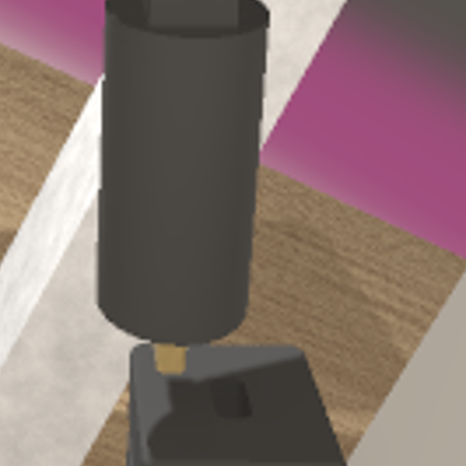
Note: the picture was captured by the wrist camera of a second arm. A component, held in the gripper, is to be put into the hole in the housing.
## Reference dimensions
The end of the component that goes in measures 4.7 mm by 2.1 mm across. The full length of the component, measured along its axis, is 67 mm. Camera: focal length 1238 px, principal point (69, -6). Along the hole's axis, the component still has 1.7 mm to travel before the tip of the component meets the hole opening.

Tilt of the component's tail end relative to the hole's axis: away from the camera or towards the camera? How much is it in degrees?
towards, 4 deg
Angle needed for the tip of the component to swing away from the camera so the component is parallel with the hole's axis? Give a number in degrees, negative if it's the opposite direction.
-4
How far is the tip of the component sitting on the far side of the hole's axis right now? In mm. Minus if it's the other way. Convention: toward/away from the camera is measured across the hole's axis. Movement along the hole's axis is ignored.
2.1
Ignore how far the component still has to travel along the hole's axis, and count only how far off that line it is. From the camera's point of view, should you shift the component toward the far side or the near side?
The near side
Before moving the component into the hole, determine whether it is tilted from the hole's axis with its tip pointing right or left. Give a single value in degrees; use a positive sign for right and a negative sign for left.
-1
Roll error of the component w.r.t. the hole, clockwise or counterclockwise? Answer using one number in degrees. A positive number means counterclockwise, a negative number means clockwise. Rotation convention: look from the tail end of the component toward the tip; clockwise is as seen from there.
1
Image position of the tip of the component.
(168, 355)
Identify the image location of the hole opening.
(230, 398)
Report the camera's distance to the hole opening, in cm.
9.1 cm
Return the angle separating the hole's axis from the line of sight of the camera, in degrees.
59 deg
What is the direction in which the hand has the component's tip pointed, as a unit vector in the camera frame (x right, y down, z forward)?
[-0.02, 0.95, 0.30]
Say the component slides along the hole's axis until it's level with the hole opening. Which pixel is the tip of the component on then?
(167, 376)
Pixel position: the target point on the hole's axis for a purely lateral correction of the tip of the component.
(231, 375)
